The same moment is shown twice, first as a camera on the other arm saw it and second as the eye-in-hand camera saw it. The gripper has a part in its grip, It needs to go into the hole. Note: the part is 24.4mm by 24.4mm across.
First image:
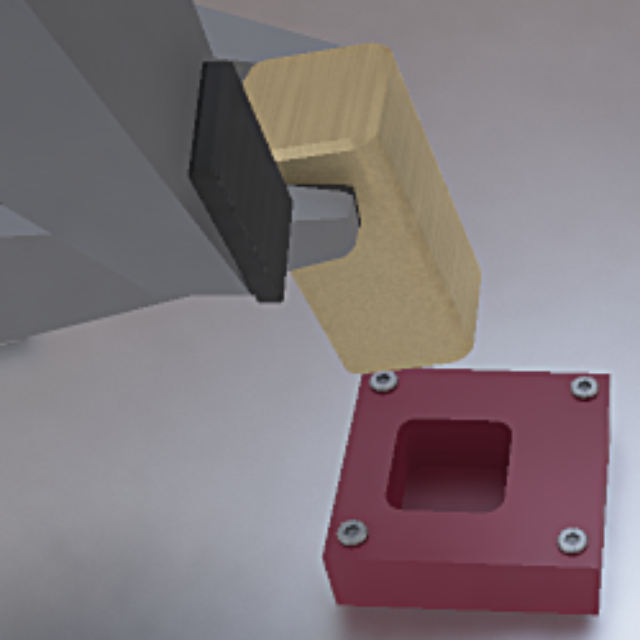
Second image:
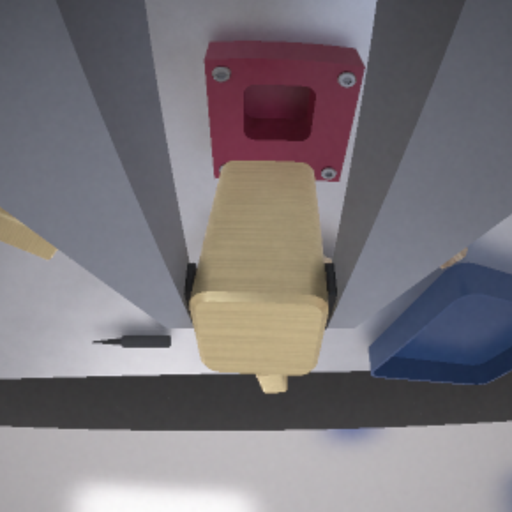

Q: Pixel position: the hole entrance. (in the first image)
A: (450, 464)

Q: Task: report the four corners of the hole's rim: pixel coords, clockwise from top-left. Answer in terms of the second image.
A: (243, 84), (317, 87), (309, 141), (243, 139)

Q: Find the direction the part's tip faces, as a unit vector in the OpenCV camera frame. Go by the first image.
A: [0.20, 0.57, 0.80]

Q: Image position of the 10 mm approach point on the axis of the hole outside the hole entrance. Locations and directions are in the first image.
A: (445, 434)

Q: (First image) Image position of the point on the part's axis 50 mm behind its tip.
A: (308, 101)

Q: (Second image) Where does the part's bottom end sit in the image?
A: (267, 197)

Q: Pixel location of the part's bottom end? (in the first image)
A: (415, 321)

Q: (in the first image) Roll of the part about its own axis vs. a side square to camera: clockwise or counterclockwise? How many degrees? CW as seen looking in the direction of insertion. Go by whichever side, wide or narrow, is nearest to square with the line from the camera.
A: clockwise, 25°

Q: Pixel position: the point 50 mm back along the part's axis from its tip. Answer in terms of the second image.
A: (258, 339)

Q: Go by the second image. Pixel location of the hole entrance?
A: (278, 113)

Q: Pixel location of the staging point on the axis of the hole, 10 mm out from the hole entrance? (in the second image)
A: (279, 128)

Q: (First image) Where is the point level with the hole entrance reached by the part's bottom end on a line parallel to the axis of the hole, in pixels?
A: (442, 481)

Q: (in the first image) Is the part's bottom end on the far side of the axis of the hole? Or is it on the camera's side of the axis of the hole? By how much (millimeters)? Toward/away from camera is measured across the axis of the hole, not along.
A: camera's side, 4 mm

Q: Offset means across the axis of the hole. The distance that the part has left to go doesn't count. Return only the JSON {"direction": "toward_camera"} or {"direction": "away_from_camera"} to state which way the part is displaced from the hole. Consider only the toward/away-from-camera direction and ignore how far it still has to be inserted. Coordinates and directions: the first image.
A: {"direction": "toward_camera"}

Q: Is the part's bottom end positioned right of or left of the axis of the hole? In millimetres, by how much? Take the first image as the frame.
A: left, 2 mm

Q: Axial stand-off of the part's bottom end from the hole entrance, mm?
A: 47 mm

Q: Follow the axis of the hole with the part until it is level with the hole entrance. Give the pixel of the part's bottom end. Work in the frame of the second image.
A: (265, 111)
